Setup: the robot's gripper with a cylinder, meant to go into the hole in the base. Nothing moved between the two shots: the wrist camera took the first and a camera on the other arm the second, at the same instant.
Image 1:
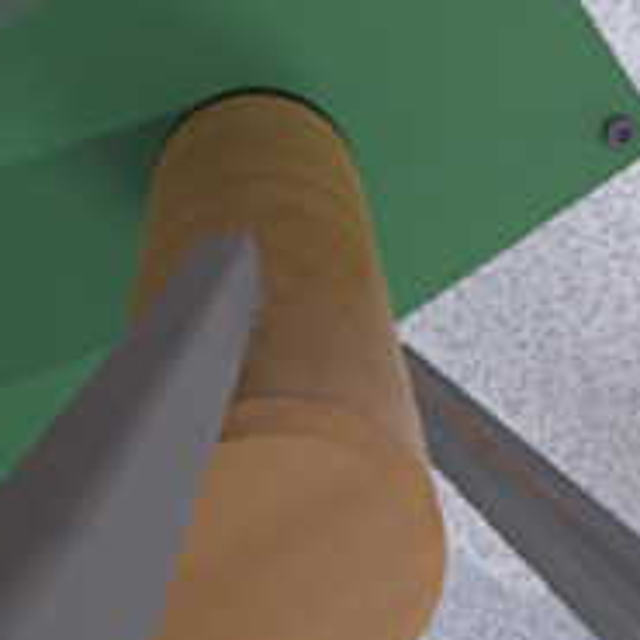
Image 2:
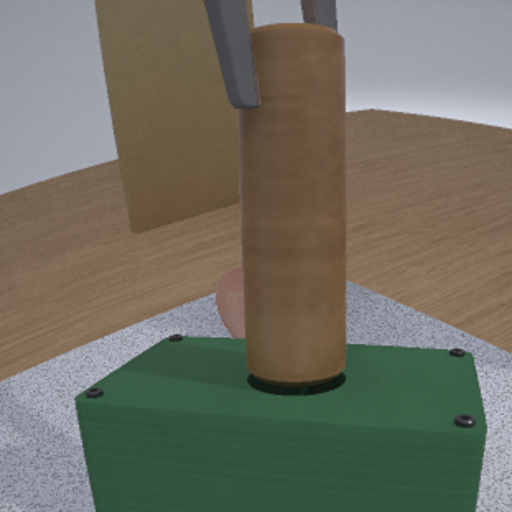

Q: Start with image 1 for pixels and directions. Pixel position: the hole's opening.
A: (255,184)
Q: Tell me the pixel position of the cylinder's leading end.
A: (256,189)
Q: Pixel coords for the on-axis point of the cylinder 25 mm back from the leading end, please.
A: (258,254)
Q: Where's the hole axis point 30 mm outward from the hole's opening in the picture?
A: (258,263)
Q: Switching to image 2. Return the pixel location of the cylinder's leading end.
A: (296,371)
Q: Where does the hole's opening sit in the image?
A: (296,378)
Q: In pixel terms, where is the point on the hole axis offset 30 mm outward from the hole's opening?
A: (294,274)
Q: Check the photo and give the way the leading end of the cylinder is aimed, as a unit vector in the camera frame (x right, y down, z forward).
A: [0.02, 0.93, 0.37]
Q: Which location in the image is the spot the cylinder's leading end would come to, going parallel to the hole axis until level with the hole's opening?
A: (296,378)
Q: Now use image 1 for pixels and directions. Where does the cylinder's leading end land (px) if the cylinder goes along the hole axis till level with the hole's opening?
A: (255,184)
